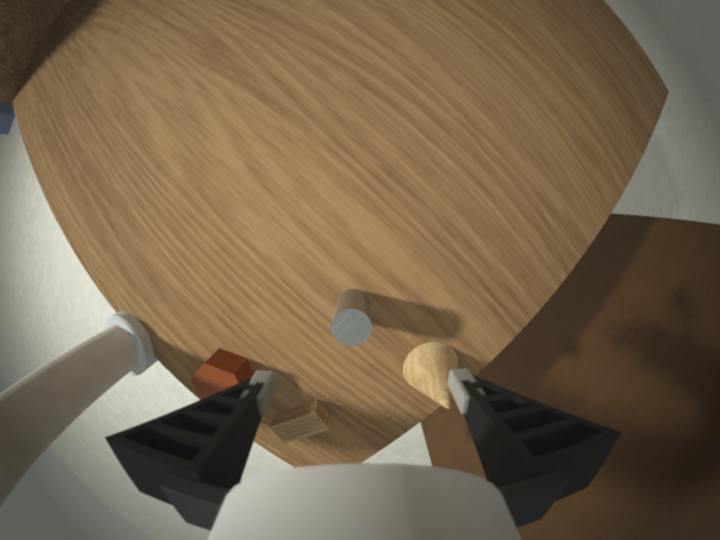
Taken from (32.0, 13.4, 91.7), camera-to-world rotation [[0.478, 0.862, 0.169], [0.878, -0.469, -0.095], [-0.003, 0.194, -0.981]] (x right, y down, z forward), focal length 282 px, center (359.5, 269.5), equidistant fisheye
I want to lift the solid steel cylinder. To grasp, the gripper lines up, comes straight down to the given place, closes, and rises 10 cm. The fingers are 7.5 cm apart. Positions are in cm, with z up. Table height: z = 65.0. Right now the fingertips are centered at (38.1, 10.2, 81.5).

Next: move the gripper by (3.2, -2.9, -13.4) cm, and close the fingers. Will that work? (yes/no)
no
